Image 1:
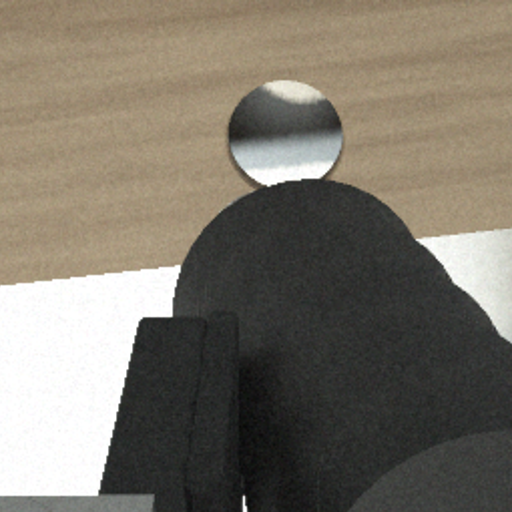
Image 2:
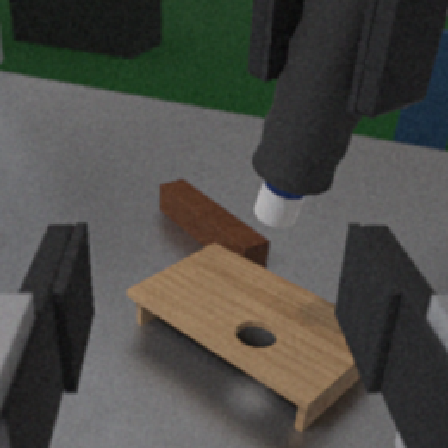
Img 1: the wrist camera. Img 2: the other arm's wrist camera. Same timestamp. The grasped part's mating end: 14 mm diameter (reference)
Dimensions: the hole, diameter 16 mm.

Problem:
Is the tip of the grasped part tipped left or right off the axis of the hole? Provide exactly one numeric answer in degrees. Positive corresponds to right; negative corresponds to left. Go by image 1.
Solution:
-13
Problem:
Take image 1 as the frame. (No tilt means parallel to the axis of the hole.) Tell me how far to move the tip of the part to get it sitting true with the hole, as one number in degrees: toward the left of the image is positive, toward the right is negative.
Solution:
-13°
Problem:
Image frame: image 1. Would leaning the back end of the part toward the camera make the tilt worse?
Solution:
Yes
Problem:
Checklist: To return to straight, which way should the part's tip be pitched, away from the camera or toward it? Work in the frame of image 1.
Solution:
The tip should be pitched 3° toward the camera.
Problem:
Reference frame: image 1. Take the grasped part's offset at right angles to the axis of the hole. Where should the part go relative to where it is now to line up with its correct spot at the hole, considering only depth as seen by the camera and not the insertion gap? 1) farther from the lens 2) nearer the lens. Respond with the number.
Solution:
1
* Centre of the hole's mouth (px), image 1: (285, 139)
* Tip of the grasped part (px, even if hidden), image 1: (265, 249)
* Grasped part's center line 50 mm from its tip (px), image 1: (389, 445)
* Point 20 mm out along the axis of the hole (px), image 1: (282, 186)
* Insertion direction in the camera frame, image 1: [-0.01, -0.51, 0.86]
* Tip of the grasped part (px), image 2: (274, 215)
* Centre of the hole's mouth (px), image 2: (256, 333)
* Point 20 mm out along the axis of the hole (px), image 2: (262, 290)
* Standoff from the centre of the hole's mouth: 0.0487 m
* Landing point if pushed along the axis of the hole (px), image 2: (258, 329)
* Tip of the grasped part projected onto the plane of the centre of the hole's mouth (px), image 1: (274, 122)
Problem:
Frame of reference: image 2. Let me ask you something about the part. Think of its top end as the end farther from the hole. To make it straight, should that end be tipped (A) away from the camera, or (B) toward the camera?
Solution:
A
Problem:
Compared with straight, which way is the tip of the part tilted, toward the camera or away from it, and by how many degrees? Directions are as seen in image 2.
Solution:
Away from the camera, 7°
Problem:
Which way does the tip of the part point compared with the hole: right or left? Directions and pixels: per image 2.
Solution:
Left
